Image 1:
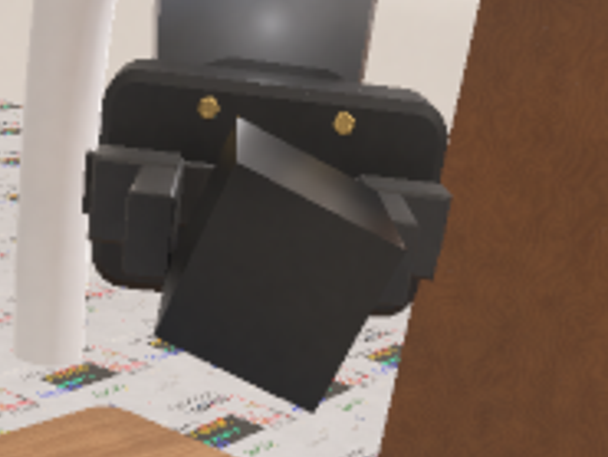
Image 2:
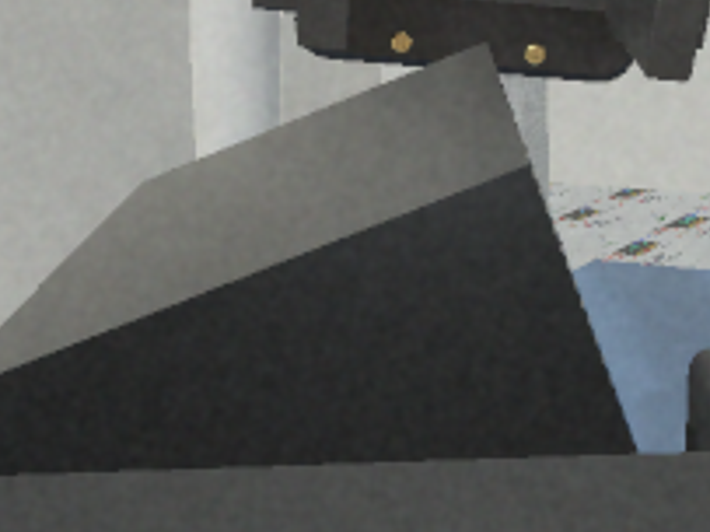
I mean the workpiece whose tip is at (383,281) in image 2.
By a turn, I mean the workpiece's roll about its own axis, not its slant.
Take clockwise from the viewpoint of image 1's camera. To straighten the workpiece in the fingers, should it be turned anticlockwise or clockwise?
Anticlockwise
